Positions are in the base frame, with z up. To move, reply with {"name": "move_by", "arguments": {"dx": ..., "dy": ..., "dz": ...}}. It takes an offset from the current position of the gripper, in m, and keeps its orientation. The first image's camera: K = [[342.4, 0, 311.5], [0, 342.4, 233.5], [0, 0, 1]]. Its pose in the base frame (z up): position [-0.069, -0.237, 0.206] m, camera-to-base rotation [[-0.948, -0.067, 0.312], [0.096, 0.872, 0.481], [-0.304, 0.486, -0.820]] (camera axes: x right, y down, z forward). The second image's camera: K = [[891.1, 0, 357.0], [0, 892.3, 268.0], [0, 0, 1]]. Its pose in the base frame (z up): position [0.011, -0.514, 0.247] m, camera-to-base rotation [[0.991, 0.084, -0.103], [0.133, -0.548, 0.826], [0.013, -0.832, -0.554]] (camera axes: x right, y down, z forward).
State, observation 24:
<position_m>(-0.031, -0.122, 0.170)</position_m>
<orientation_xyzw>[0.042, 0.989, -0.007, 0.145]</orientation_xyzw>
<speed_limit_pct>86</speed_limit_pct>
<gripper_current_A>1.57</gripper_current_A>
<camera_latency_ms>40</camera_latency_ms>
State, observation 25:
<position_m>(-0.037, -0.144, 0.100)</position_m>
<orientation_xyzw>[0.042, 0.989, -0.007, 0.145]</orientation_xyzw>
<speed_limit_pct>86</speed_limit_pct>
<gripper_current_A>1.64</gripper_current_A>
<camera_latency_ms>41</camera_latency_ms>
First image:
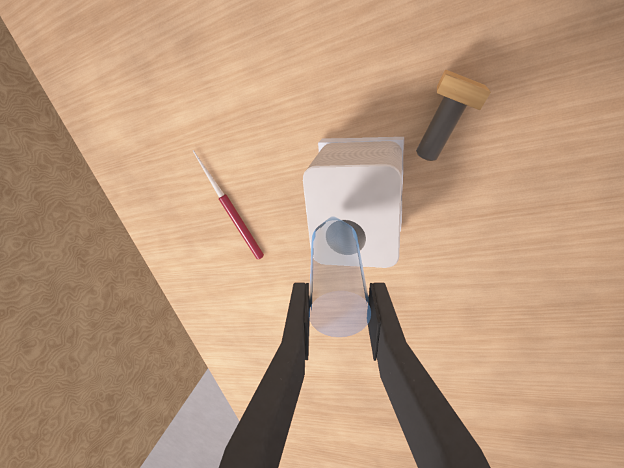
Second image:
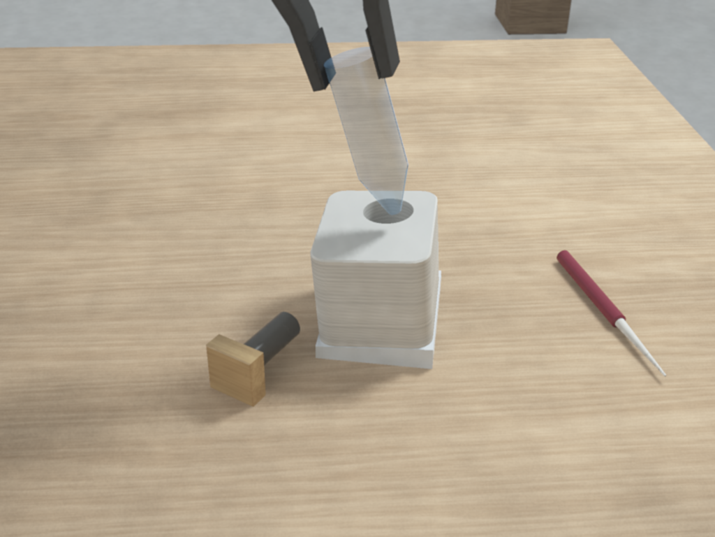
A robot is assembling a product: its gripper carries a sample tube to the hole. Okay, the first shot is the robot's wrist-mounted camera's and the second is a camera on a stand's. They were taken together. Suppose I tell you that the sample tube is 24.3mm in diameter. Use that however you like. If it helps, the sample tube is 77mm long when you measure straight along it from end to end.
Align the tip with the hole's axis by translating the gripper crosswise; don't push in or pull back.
{"name": "move_by", "arguments": {"dx": -0.005, "dy": 0.016, "dz": 0.000}}

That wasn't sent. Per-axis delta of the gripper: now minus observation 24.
(-0.006, -0.022, -0.070)

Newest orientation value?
[0.042, 0.989, -0.007, 0.145]
